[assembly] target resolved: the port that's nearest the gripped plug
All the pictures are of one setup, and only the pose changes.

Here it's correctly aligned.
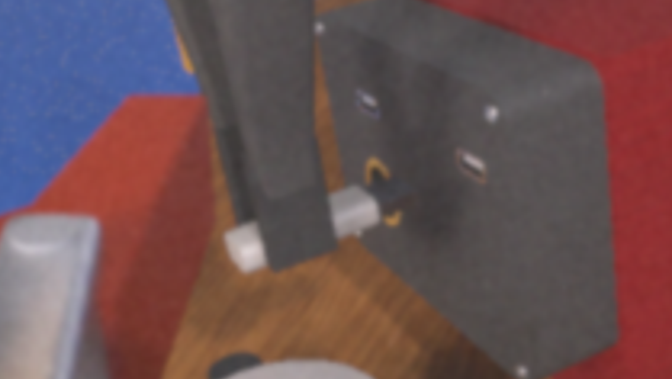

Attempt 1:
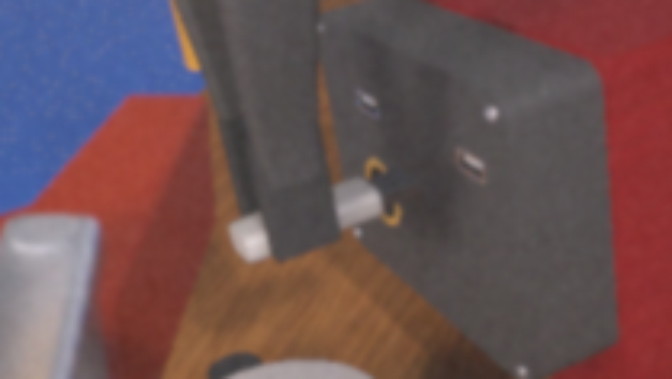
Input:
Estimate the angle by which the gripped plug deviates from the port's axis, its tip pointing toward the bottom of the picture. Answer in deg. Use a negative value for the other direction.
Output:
0
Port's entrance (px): (471, 165)
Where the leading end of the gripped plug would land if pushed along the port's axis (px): (467, 159)

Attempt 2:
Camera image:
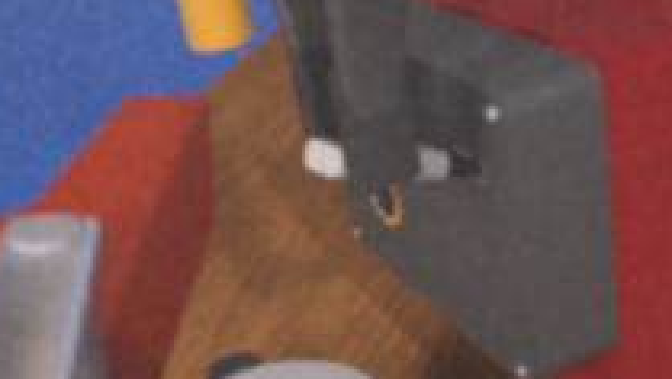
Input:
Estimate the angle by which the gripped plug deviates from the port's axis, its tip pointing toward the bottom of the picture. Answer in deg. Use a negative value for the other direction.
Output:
15
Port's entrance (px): (471, 165)
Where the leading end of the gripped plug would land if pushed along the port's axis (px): (469, 160)

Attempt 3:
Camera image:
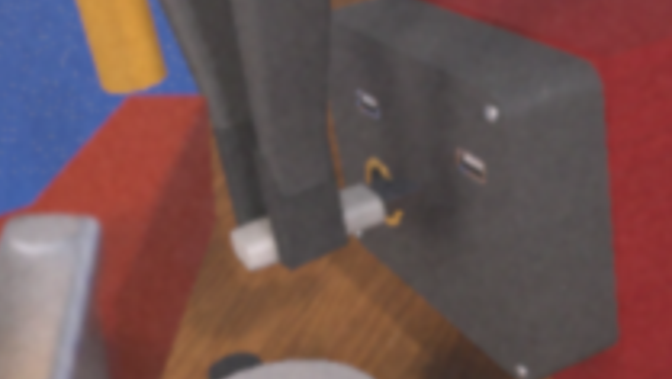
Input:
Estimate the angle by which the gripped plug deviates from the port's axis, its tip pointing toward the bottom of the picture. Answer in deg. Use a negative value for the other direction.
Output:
0
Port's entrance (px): (471, 165)
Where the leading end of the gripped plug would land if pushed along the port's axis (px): (471, 166)

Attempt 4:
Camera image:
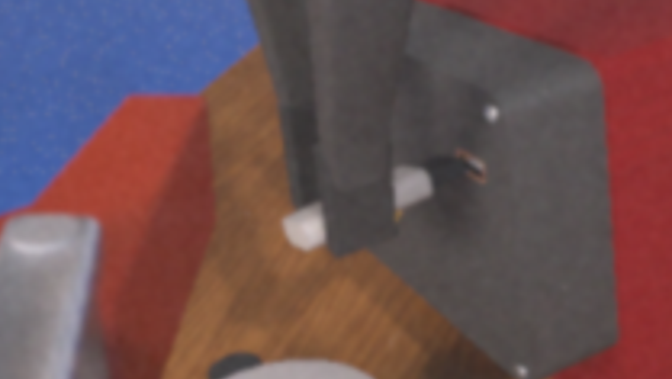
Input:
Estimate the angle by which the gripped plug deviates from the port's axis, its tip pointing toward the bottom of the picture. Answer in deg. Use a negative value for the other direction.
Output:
-4
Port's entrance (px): (471, 165)
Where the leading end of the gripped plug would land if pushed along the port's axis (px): (470, 157)
